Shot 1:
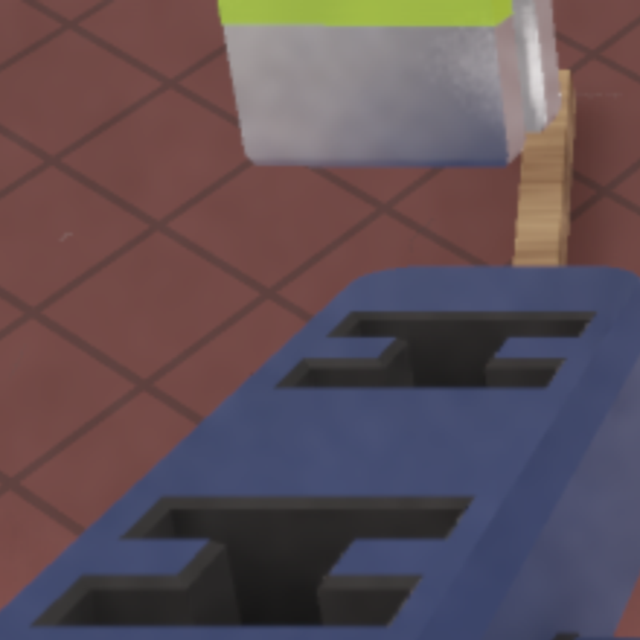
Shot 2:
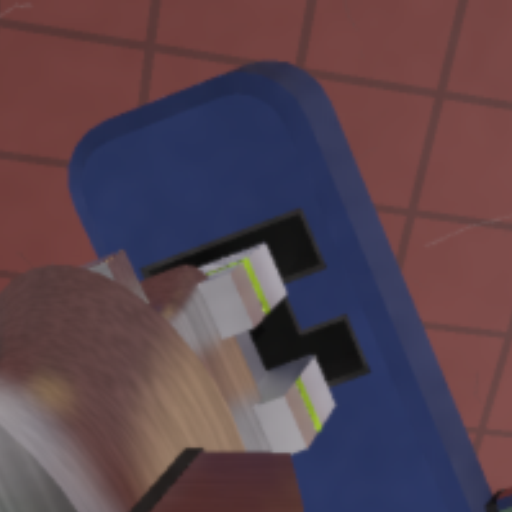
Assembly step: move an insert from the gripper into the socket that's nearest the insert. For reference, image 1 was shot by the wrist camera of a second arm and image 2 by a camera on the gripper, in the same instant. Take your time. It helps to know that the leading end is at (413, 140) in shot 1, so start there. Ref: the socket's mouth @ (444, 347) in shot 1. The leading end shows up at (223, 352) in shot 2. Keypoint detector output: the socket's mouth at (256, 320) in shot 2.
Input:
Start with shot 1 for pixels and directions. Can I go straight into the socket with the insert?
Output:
Yes. It's lined up and straight, so push it straight in.
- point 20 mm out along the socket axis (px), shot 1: (408, 96)
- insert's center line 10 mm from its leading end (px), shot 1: (395, 6)
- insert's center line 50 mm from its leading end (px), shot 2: (96, 483)
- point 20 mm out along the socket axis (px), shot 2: (217, 359)
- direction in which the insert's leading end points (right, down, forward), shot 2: [0.02, -0.35, 0.94]
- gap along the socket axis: 16.6 mm
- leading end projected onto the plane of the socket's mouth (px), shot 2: (254, 320)
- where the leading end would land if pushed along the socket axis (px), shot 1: (442, 346)
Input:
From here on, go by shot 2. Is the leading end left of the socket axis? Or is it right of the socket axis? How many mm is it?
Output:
left, 0.2 mm
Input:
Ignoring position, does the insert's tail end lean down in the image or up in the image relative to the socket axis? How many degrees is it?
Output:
0°
